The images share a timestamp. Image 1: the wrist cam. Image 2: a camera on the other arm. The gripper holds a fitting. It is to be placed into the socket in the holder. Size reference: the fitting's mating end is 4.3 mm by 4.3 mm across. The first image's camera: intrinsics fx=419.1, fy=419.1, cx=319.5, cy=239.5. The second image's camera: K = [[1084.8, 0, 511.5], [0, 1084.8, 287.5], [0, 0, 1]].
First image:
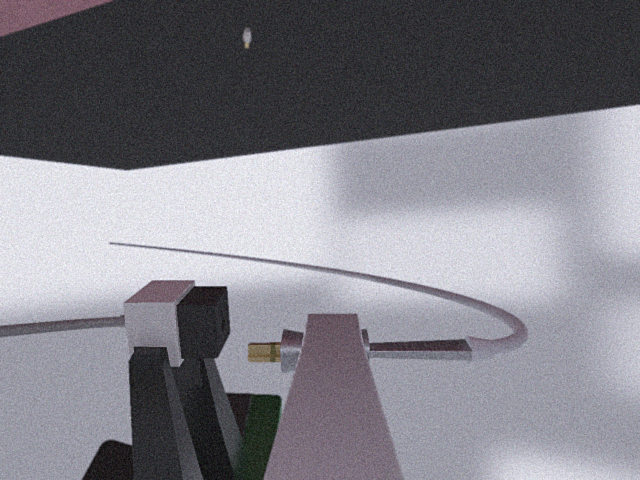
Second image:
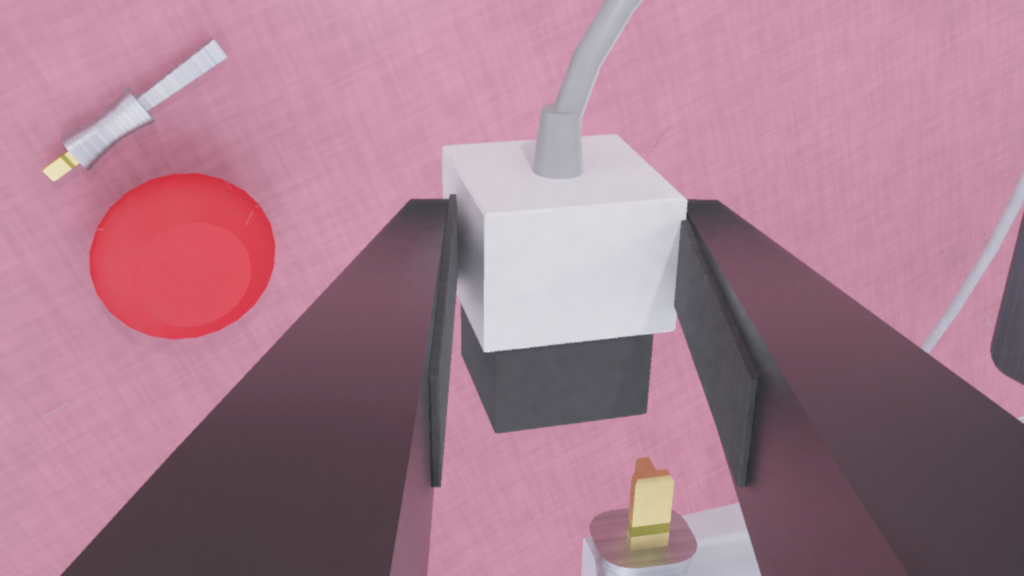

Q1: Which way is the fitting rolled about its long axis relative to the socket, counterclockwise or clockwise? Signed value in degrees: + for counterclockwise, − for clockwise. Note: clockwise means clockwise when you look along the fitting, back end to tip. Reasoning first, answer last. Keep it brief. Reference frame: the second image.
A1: Across its tip, its midline runs from (632, 469) to (665, 465)
Matched to the socket, that would run from (632, 469) to (664, 464)
So it's rolled about 2° counterclockwise
Answer: 2
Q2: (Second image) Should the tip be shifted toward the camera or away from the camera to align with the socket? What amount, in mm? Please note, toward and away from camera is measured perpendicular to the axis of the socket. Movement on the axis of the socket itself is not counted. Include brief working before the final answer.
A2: The second image: tip at (648, 467), socket at (549, 385)
The first image: tip at (248, 350), socket at (223, 320)
Let g be the gap along the axis, d the offset away from the second image's camera, and s the offset to the right in the second image
s ≈ 11.0 mm
In the second image it looks 8.3 mm out along the axis: 0.85 g - 0.52 d + 0.03 s = 8.3
In the first image it looks 8.1 mm across the axis (down is positive): -0.71 d + 0.7 s = 8.1
Solving: g = 9.0 mm, d = -0.6 mm
Answer: Away, 0.6 mm
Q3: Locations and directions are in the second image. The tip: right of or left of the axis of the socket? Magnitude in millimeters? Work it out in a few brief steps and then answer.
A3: Tip at (648, 467), socket at (549, 385)
Gap along the axis ≈ 9.0 mm
Pushed straight in, it lands at (655, 395)
Its miss has a component of 105.9 px right
Scale that way ≈ 9.62 px/mm
Offset = 105.9 / 9.62 = 11.0 mm
Answer: Right, 11.0 mm
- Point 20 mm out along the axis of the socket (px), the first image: (292, 320)
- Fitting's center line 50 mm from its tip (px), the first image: (435, 349)
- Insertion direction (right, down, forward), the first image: [-1.00, 0.01, 0.02]
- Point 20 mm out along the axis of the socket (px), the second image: (544, 536)
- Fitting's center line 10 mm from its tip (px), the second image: (642, 541)
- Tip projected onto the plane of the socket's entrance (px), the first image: (215, 351)
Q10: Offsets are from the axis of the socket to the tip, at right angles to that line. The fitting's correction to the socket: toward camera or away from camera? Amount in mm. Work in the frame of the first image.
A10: Away from camera, 7.2 mm.
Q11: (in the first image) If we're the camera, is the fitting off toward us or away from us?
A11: toward us
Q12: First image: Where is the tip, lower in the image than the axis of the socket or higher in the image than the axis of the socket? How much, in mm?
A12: Lower, 8.3 mm
